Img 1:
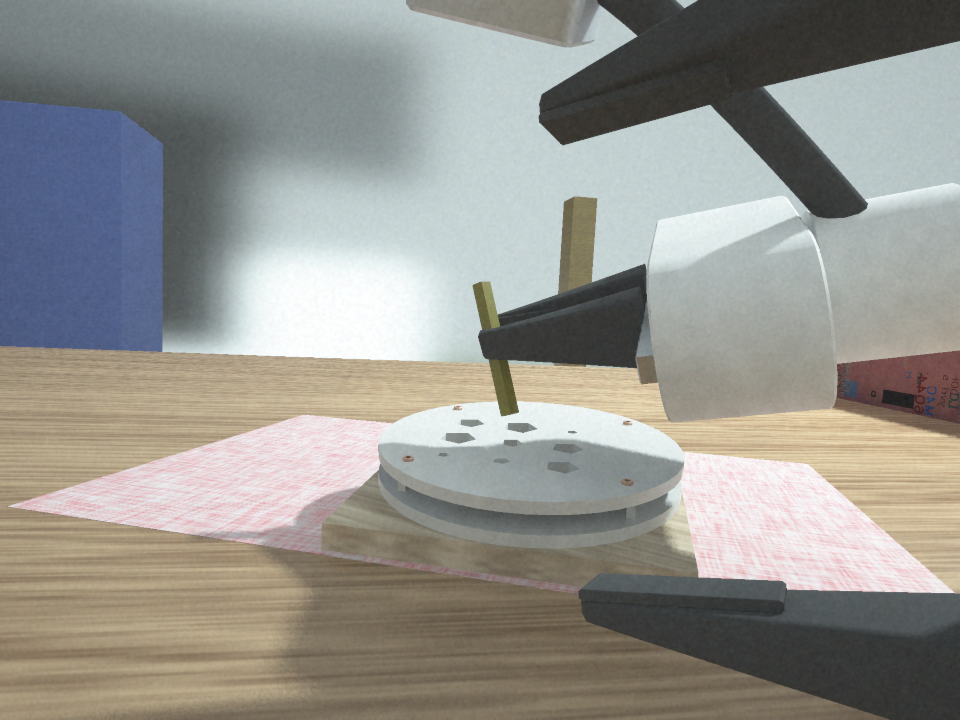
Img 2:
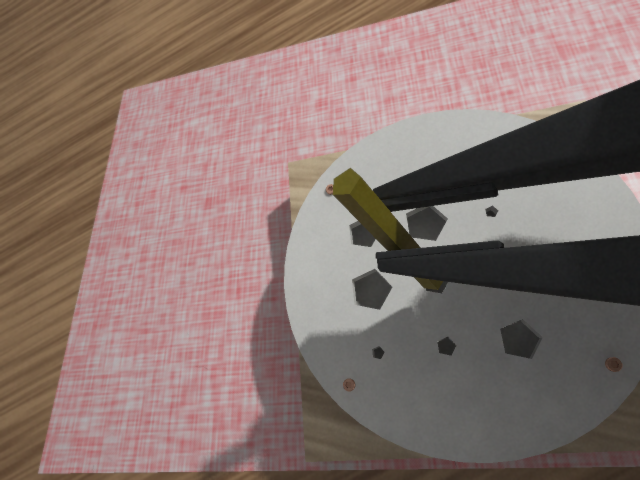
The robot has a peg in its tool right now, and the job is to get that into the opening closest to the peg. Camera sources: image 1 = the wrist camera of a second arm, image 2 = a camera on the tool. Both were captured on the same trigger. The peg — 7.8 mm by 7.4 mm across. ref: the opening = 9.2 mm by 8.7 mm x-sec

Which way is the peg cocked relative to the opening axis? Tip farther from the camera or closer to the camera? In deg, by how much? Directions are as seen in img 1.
18 degrees closer
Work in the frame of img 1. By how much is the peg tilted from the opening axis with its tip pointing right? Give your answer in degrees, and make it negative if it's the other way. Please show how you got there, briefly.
Tip at (509, 414)
50 mm back along its center line: (484, 299)
If it were straight, that would be at (514, 294)
The difference has a component of 30.5 px left
At about 2.42 px/mm, that's 30.5 / 2.42 = 12.6 mm
Its back end leans asin(12.6 / 50) = 15° that way, so its tip points right
Answer: +15
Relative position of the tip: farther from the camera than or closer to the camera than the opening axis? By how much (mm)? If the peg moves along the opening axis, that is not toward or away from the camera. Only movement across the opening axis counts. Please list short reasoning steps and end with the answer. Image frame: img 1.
Tip at (509, 414), opening at (511, 442)
Gap along the axis ≈ 12.8 mm
Pushed straight in, it lands at (508, 444)
Its miss has a component of 1.4 px closer to the camera
Scale that way ≈ 0.76 px/mm
Offset = 1.4 / 0.76 = 1.8 mm
Answer: 1.8 mm closer
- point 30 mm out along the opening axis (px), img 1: (514, 373)
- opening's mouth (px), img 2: (435, 281)
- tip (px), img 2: (433, 279)
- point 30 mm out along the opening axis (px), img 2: (434, 260)
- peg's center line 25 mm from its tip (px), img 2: (402, 245)
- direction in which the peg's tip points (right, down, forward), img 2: [0.55, 0.46, 0.70]
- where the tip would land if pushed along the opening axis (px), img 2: (433, 287)
